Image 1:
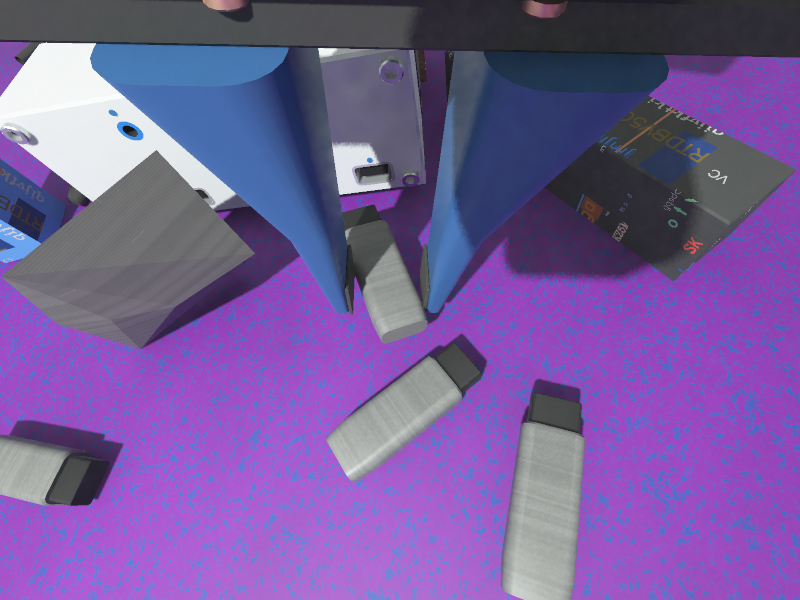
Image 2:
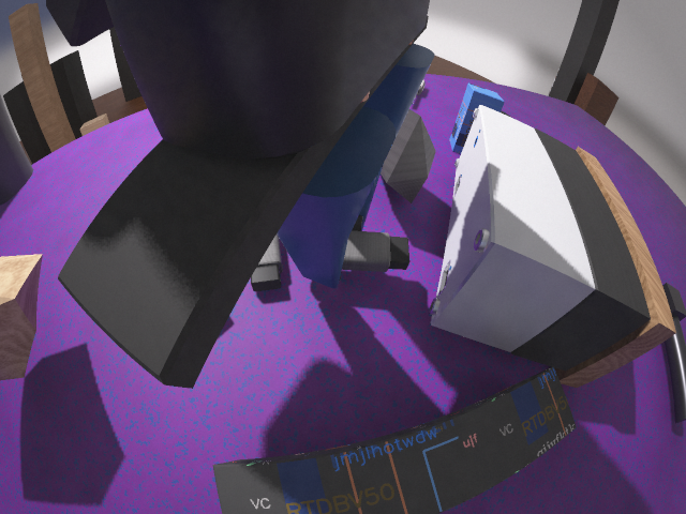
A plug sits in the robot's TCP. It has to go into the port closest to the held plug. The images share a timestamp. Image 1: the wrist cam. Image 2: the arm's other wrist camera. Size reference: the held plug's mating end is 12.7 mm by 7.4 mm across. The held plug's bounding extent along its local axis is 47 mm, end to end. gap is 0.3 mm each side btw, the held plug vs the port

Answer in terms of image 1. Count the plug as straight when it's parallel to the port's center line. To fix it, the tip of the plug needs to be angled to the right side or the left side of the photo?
It needs to be angled to the right side.
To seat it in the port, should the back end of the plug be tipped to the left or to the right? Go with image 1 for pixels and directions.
left
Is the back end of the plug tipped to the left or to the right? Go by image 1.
right
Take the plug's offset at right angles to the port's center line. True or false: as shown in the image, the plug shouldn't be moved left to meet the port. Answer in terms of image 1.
True
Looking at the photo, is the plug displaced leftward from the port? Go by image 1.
Yes
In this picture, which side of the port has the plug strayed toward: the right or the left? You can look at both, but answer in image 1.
It has strayed toward the left.
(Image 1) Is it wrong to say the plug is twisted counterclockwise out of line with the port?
Yes
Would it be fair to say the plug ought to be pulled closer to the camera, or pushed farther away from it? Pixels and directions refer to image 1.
pulled
